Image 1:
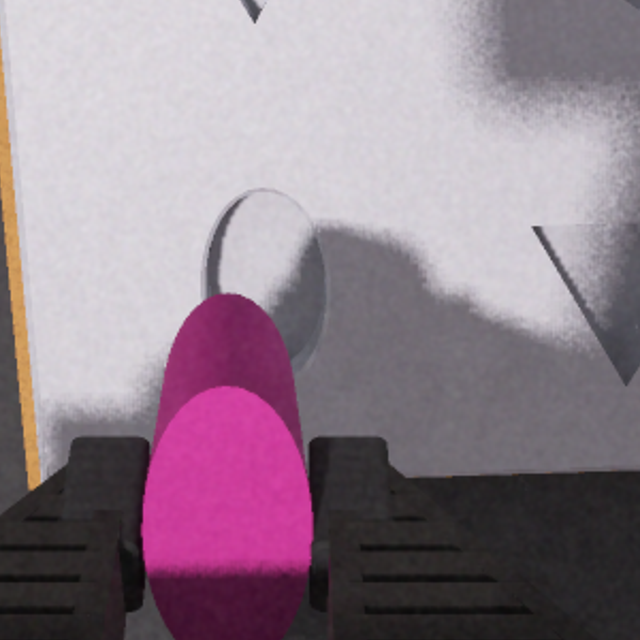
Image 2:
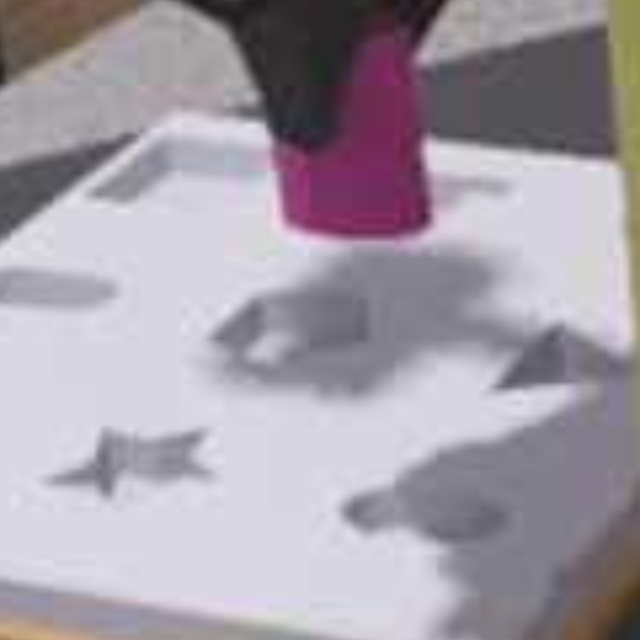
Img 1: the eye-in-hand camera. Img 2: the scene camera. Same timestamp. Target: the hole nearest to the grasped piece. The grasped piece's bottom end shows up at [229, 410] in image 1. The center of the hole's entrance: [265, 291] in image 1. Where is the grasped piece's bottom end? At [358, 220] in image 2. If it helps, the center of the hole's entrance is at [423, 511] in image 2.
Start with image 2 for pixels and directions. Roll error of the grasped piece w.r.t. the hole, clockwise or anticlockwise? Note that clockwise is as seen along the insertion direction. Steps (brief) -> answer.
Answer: Across its leading end, its midline runs from [288, 212] to [429, 228]
Matched to the hole, that would run from [286, 214] to [431, 227]
So it's rolled about 2° clockwise
Final answer: Clockwise
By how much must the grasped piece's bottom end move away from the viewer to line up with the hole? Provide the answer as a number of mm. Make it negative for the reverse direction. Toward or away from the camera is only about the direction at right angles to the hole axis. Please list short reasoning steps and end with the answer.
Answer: Image 2: leading end at [358, 220], hole at [423, 511]
Image 1: leading end at [229, 410], hole at [265, 291]
Let g be the gap along the axis, d the offset away from image 2's camera, and s the offset to the right in image 2
s ≈ -3.8 mm
In image 2 it looks 51.4 mm out along the axis: 0.86 g + 0.51 d = 51.4
In image 1 it looks -3.5 mm across the axis (right is positive): 0.79 d + 0.61 s = -3.5
Solving: g = 60.7 mm, d = -1.5 mm
Final answer: 1.5
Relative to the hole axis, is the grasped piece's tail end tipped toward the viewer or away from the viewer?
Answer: Away
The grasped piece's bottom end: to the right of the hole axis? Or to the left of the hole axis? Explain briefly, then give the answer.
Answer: Leading end at [358, 220], hole at [423, 511]
Gap along the axis ≈ 60.7 mm
Pushed straight in, it lands at [403, 518]
Its miss has a component of 20.9 px to the left
Scale that way ≈ 5.53 px/mm
Offset = 20.9 / 5.53 = 3.8 mm
Final answer: Left
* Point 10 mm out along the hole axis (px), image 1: [264, 308]
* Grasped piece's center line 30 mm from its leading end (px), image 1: [227, 507]
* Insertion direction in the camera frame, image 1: [0.00, -0.28, 0.96]
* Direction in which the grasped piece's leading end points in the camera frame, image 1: [-0.04, -0.24, 0.97]
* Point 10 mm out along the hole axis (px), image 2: [416, 464]
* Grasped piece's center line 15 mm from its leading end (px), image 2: [345, 140]
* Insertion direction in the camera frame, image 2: [0.05, 0.87, 0.50]
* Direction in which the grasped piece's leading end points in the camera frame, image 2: [0.06, 0.89, 0.46]
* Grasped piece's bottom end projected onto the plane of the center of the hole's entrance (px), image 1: [244, 277]
